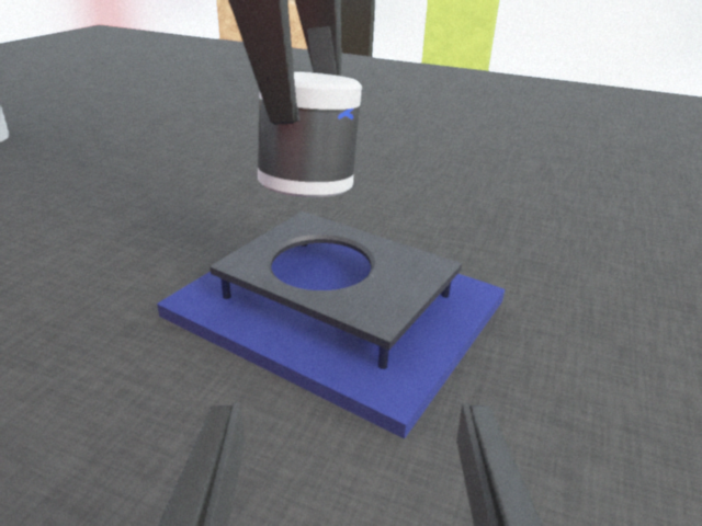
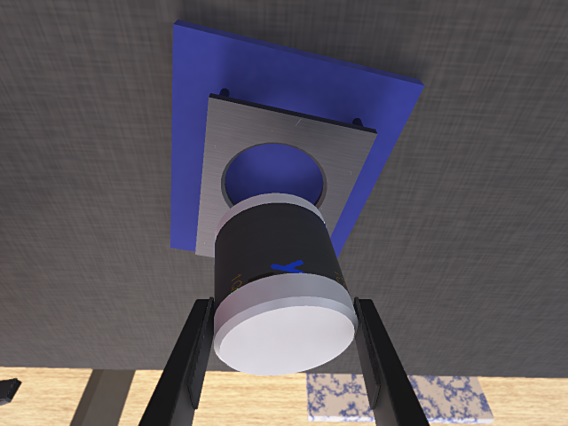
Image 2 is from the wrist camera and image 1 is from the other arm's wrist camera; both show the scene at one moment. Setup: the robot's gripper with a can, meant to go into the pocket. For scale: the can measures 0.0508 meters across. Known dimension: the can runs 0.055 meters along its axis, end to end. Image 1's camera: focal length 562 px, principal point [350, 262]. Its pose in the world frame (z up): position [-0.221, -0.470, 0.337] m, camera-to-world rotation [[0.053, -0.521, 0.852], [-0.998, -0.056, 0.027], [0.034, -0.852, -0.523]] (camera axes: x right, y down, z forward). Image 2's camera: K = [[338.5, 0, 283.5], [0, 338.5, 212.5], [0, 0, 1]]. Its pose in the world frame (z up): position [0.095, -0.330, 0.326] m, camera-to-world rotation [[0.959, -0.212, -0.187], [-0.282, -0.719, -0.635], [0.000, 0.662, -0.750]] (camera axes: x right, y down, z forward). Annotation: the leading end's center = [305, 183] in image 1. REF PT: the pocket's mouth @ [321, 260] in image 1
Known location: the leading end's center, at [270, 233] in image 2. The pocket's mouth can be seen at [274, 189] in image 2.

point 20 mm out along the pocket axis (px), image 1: [321, 229]
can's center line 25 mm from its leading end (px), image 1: [307, 137]
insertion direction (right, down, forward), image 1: [-0.03, 0.85, 0.52]
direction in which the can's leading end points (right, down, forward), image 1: [-0.08, 0.91, 0.40]
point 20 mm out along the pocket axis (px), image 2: [273, 211]
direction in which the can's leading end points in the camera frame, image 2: [-0.14, -0.66, 0.74]
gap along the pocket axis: 46.2 mm
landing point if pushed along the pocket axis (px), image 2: [272, 176]
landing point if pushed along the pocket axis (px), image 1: [306, 257]
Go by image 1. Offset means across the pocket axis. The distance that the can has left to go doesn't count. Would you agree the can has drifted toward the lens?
No
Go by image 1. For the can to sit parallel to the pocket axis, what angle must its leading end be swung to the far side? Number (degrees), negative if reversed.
7
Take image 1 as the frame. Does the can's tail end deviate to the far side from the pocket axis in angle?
yes
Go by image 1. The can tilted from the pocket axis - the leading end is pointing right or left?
left
